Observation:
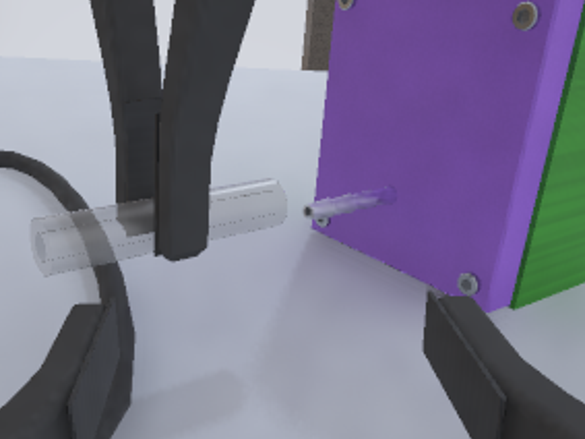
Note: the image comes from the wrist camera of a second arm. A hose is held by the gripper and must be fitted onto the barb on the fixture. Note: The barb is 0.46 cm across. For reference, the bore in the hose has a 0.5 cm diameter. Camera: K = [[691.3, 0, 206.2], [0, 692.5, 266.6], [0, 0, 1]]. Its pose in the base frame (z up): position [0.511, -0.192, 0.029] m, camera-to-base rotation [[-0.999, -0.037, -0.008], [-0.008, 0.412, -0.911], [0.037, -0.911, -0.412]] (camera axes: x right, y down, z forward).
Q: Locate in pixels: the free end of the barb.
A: (308, 212)
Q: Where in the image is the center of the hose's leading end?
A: (272, 202)
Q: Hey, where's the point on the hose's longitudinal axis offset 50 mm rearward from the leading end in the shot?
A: (48, 245)
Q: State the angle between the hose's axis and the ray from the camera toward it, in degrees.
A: 52°
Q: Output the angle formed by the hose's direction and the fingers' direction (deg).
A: 90°
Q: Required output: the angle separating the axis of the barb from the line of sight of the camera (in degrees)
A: 50°
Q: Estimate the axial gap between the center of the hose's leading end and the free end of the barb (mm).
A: 16 mm
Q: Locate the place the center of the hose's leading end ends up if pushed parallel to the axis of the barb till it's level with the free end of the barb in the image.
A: (328, 191)
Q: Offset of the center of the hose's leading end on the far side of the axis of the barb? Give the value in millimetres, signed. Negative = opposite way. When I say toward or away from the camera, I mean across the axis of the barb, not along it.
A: -8
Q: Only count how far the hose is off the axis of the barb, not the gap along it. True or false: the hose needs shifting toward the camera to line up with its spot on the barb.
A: False
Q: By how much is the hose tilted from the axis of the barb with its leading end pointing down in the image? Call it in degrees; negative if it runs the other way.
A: 0
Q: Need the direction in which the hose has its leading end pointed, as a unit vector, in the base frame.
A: [-0.83, -0.56, 0.00]
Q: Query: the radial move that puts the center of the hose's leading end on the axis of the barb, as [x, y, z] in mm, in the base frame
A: [3.3, -4.8, -6.8]
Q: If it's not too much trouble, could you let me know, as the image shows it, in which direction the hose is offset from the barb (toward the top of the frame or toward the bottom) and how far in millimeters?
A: Toward the top of the frame, 4 mm
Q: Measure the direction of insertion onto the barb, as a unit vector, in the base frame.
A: [-0.83, -0.56, 0.00]
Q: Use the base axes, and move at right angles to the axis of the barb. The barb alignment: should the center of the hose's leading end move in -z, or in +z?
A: -z
